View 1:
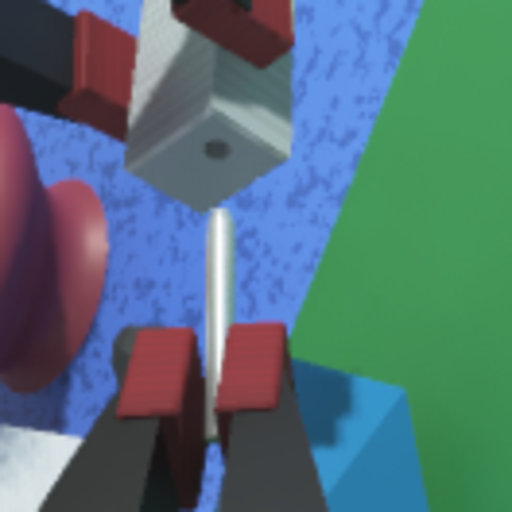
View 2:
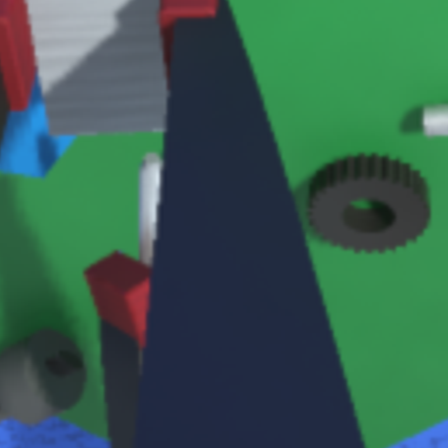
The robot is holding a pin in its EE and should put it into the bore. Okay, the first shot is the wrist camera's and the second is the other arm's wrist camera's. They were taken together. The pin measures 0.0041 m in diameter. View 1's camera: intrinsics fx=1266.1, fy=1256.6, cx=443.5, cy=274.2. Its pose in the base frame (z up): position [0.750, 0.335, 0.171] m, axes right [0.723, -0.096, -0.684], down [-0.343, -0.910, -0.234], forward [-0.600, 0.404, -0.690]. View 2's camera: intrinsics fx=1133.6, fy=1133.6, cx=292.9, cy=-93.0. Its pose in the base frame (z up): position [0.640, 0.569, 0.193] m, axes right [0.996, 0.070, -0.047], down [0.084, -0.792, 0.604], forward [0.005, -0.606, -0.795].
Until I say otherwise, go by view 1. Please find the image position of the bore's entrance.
(217, 150)

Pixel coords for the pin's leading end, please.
(221, 211)

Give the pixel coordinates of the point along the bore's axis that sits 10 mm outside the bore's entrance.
(213, 201)

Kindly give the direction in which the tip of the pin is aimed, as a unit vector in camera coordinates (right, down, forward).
[-0.07, -0.91, 0.41]

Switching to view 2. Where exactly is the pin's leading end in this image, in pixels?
(152, 158)

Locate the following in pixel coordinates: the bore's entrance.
(145, 110)

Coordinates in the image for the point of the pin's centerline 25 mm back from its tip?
(149, 252)

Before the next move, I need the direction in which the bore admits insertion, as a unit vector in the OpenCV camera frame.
[-0.04, -0.89, -0.45]

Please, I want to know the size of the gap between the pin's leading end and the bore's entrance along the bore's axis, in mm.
10.9 mm

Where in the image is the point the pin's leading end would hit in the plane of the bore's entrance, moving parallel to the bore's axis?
(145, 105)

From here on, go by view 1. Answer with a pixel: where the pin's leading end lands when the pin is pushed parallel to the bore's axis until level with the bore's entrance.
(224, 155)

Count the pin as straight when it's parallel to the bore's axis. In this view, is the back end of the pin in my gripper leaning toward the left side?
No

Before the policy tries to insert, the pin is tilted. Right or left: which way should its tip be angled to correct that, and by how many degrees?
Right, 3 degrees

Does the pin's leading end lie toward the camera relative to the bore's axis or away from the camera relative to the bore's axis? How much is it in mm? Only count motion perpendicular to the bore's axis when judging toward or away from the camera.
Away, 1.0 mm

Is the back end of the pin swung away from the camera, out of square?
Yes

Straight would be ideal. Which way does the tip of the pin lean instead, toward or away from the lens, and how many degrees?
Toward the lens, 11°

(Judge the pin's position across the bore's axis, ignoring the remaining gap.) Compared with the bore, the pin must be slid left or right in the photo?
Left

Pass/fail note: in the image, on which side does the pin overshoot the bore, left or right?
Right
